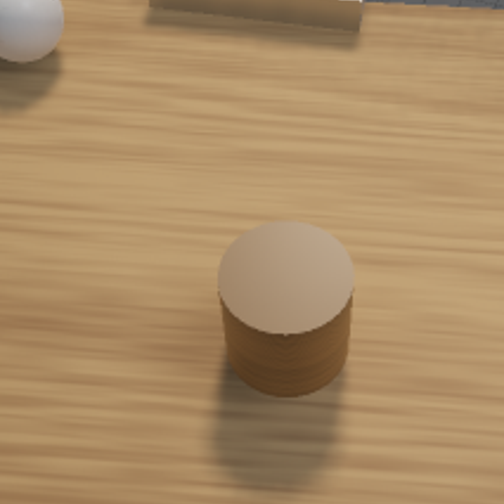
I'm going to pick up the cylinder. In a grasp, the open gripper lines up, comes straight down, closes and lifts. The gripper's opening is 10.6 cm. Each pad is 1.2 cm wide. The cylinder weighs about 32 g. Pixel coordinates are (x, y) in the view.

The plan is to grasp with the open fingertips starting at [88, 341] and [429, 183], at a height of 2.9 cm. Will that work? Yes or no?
Yes
